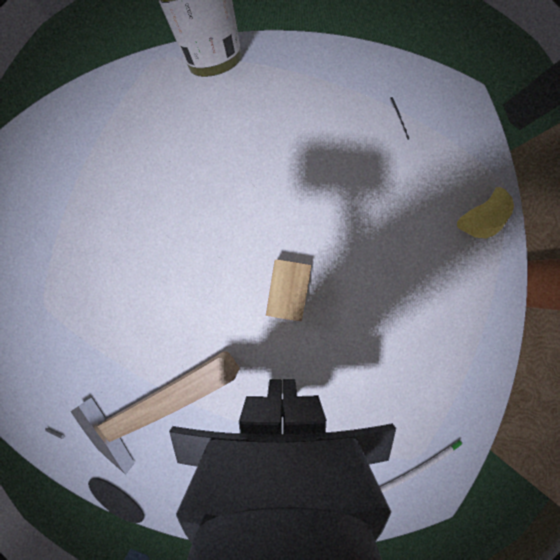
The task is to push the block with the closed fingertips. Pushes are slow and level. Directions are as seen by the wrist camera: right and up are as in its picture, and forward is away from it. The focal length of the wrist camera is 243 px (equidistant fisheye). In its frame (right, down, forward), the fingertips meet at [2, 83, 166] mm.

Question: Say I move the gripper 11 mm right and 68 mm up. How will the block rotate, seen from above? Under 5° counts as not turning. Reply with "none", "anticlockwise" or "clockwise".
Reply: anticlockwise
